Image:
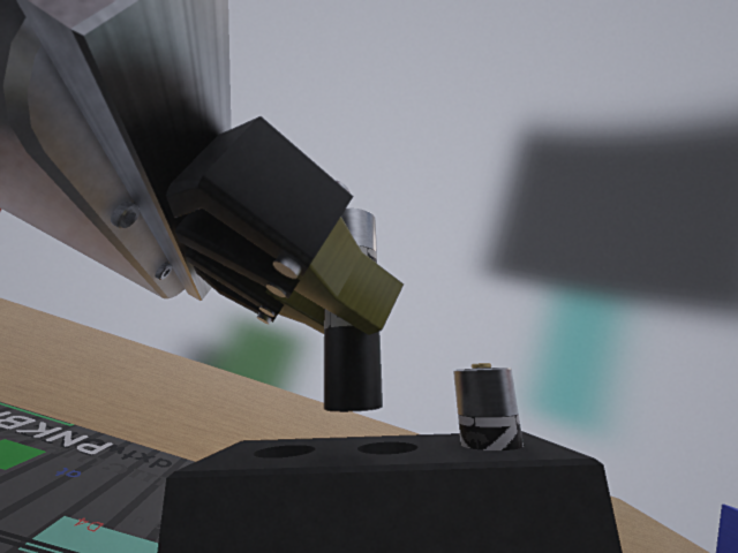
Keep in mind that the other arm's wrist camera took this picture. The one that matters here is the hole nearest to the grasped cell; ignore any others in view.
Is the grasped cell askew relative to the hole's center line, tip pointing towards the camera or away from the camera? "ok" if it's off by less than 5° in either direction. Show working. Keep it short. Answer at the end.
Tip at x=353, y=409
50 mm back along its center line: x=350, y=219
If it were straight, that would be at x=349, y=219
The difference has a component of 0.7 px towards the camera
At about 1.61 px/mm, that's 0.7 / 1.61 = 0.4 mm
Its tail end leans asin(0.4 / 50) = 0° that way
Answer: ok

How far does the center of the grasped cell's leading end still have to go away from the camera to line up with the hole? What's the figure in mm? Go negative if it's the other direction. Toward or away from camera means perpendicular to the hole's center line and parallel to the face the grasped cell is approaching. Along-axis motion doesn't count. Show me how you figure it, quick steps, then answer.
Tip at x=353, y=409, hole at x=387, y=447
Gap along the axis ≈ 9.3 mm
Pushed straight in, it lands at x=354, y=452
Its miss has a component of 3.1 px towards the camera
Scale that way ≈ 0.88 px/mm
Offset = 3.1 / 0.88 = 3.5 mm
Answer: 3.5

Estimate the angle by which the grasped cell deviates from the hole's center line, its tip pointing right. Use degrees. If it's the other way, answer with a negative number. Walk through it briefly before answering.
Tip at x=353, y=409
50 mm back along its center line: x=350, y=219
If it were straight, that would be at x=349, y=219
The difference has a component of 0.7 px right
At about 3.54 px/mm, that's 0.7 / 3.54 = 0.2 mm
Its tail end leans asin(0.2 / 50) = 0° that way
Answer: 0
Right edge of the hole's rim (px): x=417, y=446
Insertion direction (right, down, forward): [0.03, 0.96, -0.29]
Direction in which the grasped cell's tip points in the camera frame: [0.03, 0.96, -0.28]
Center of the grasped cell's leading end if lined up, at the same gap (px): x=385, y=406
